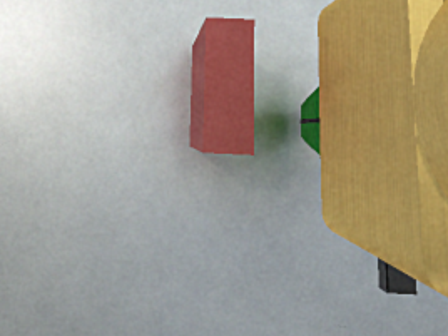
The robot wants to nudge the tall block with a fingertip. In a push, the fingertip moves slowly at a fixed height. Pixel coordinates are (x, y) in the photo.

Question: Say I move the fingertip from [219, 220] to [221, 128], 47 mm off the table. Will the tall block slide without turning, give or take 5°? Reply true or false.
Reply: true
